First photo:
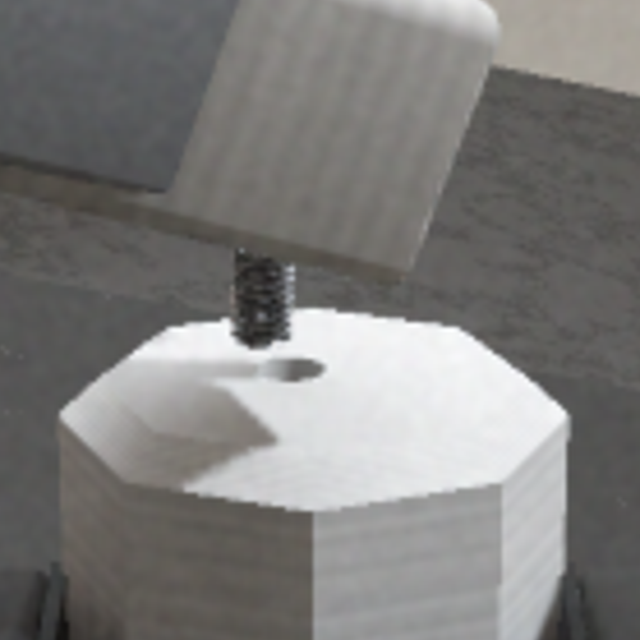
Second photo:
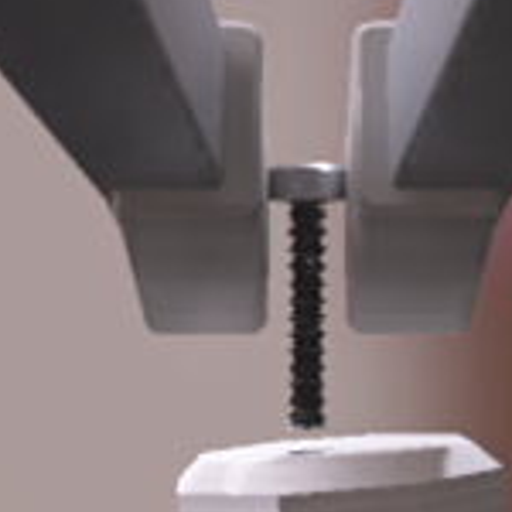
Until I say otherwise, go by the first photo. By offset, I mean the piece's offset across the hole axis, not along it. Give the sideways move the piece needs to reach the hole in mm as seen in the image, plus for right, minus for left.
+1 mm
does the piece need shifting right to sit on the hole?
yes
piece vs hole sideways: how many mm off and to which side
1 mm, left
